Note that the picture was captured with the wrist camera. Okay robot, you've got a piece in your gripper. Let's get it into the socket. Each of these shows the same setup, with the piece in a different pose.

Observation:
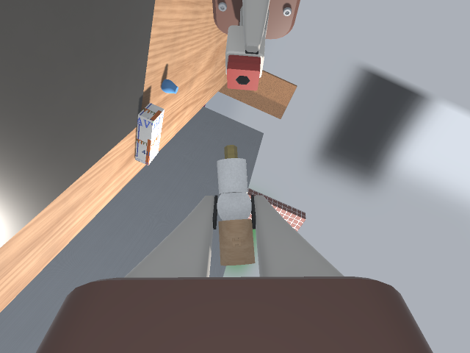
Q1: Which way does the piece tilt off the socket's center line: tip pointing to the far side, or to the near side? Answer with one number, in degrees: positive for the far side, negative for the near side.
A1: -6

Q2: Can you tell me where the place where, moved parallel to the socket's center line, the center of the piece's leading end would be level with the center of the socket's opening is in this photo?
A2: (235, 91)

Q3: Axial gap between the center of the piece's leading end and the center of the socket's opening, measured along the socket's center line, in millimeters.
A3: 30.0 mm

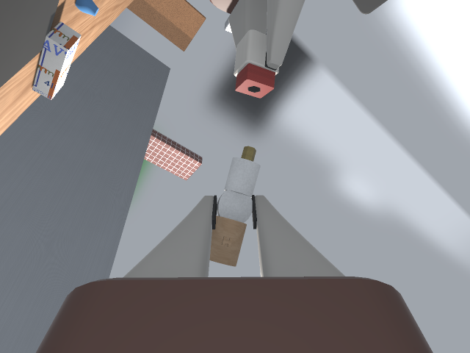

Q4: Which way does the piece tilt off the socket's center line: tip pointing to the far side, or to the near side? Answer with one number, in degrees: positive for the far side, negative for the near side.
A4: 4

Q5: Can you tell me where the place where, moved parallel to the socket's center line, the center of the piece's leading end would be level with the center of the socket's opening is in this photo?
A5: (256, 87)

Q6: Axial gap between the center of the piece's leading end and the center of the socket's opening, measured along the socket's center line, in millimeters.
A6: 29.7 mm

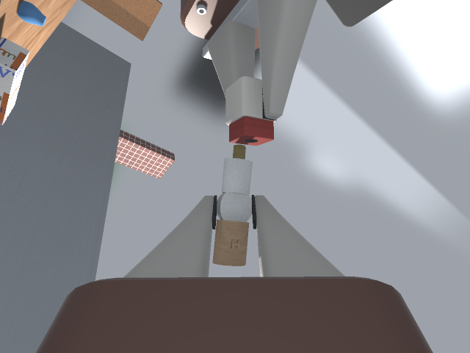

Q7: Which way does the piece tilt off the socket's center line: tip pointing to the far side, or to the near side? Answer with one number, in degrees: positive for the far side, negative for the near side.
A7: 3

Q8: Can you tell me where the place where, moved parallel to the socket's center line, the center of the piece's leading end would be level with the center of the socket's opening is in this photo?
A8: (239, 145)

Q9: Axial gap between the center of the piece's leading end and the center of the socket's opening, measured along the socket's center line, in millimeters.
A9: 0.4 mm

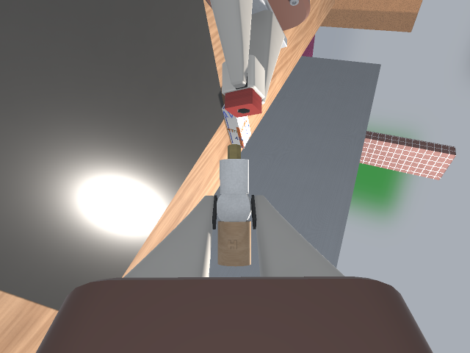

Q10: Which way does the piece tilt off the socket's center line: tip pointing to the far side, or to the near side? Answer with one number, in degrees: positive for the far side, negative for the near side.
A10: -2

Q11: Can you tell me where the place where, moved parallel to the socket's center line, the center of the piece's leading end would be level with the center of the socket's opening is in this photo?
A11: (234, 101)

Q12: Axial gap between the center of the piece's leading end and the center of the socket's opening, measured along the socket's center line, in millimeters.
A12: 20.6 mm

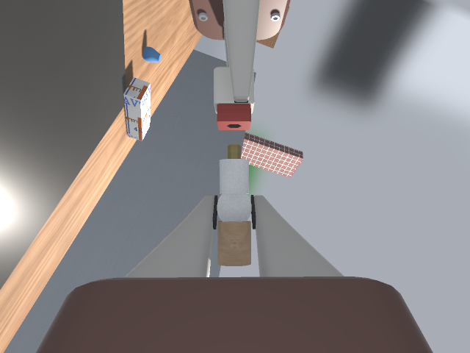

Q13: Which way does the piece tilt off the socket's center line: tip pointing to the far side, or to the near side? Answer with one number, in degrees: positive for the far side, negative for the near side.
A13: 0

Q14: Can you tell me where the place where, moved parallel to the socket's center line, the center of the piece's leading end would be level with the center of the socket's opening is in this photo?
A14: (234, 126)

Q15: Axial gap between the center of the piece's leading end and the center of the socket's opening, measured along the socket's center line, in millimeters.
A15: 8.9 mm

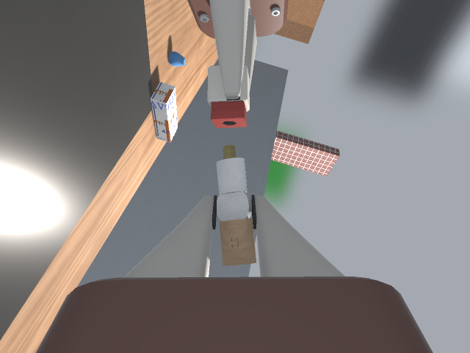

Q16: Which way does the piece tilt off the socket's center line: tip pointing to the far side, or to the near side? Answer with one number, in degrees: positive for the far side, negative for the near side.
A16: 7

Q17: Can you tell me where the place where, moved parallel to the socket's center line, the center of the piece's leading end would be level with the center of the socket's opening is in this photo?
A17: (228, 124)

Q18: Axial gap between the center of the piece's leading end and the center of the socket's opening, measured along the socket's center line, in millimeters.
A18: 10.7 mm

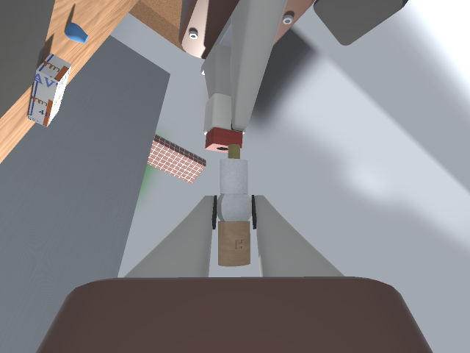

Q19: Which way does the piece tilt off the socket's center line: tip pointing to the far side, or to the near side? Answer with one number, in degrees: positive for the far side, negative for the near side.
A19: -1

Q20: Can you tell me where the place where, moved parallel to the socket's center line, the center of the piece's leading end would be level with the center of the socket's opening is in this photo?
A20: (234, 144)

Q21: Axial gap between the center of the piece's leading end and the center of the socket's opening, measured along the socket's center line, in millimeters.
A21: 0.6 mm

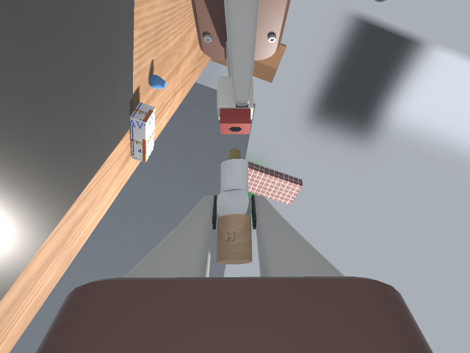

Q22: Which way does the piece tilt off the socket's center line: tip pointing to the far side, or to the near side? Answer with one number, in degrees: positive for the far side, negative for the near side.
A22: 15

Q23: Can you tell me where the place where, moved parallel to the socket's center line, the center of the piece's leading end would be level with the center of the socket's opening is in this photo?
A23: (234, 127)

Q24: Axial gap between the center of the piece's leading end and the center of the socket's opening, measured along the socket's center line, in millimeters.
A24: 12.0 mm
